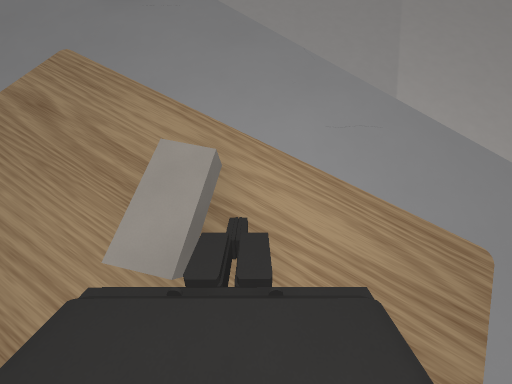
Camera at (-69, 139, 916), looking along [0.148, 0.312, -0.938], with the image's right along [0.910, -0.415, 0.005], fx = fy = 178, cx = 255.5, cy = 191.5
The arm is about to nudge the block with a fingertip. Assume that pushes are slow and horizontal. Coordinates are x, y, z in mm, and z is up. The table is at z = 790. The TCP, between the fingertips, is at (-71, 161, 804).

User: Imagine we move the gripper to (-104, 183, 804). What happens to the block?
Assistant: It slides, and turns clockwise by about 25° (seen from above).

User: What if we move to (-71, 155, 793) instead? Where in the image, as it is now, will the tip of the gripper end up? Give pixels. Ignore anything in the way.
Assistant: (243, 236)

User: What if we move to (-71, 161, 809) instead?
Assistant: (238, 224)
